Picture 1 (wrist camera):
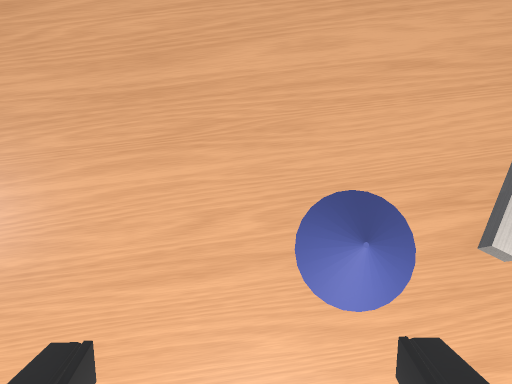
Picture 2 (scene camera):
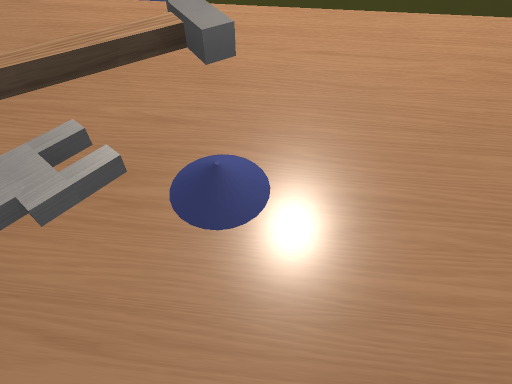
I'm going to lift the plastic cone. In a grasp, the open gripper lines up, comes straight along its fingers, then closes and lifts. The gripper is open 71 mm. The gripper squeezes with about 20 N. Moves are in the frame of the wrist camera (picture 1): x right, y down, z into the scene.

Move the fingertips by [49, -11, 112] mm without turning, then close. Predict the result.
It slips out of the fingers as they lift.
